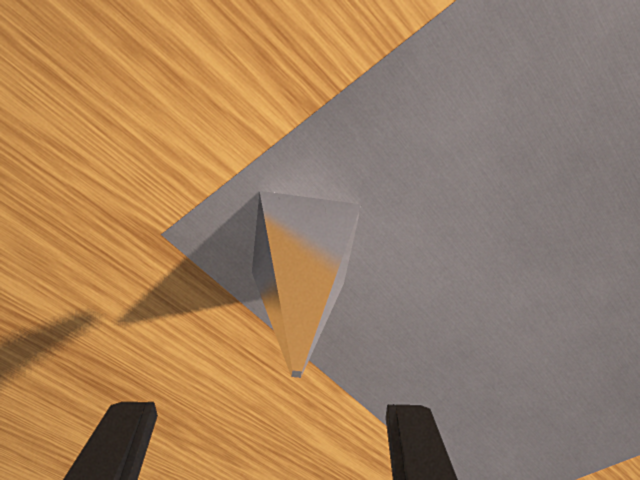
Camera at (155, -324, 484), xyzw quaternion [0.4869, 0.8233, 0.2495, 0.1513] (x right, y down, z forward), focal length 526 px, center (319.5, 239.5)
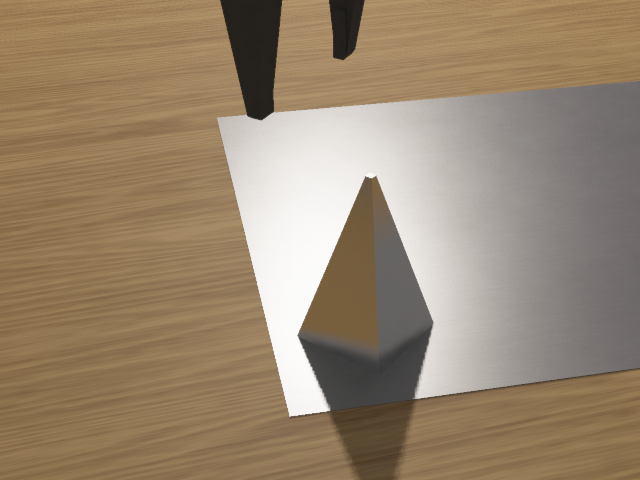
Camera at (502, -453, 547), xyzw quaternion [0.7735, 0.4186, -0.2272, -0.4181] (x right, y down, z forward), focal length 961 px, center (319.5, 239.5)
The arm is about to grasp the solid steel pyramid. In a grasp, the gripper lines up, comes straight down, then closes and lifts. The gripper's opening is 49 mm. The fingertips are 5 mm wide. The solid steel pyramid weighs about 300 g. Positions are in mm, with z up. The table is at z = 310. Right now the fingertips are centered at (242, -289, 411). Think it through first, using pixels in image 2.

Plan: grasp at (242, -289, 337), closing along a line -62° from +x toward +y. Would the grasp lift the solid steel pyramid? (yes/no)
Open fingertips: (274, 293) and (336, 230)
Their height above the table: 27 mm
Way in: clear.
Between the pads: nothing. They close 8 mm to the side of it.
Answer: no
